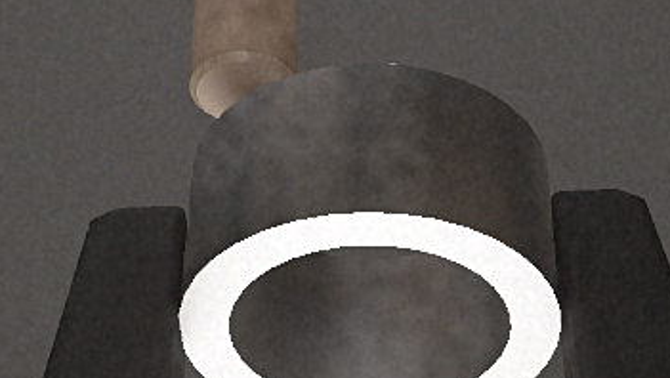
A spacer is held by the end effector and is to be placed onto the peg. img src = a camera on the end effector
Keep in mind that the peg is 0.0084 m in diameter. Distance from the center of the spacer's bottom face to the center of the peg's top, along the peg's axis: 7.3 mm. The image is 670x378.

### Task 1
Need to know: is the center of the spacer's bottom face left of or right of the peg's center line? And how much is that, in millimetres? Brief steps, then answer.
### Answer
Leading end at (370, 180), peg at (243, 93)
Gap along the axis ≈ 7.3 mm
Pushed straight on, it lands at (368, 107)
Its miss has a component of 124.4 px right
Scale that way ≈ 12.83 px/mm
Offset = 124.4 / 12.83 = 9.7 mm
=> right, 9.7 mm

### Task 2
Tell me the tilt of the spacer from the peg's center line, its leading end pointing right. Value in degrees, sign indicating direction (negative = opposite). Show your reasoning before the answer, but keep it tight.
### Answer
Leading end at (370, 180)
10 mm back along its center line: (370, 289)
If it were straight, that would be at (374, 289)
The difference has a component of 4.5 px left
At about 13.91 px/mm, that's 4.5 / 13.91 = 0.3 mm
Its rear end leans asin(0.3 / 10) = 2° that way, so its leading end points right
=> 2

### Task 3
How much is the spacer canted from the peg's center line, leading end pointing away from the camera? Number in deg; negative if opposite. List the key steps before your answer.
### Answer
Leading end at (370, 180)
10 mm back along its center line: (370, 289)
If it were straight, that would be at (374, 289)
The difference has a component of 0.1 px away from the camera
At about 8.19 px/mm, that's 0.1 / 8.19 = 0.0 mm
Its rear end leans asin(0.0 / 10) = 0° that way
=> 0
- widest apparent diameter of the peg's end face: 94 px
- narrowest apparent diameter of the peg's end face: 62 px
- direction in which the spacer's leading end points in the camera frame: [-0.01, -0.70, 0.71]
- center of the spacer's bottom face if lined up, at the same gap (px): (241, 166)
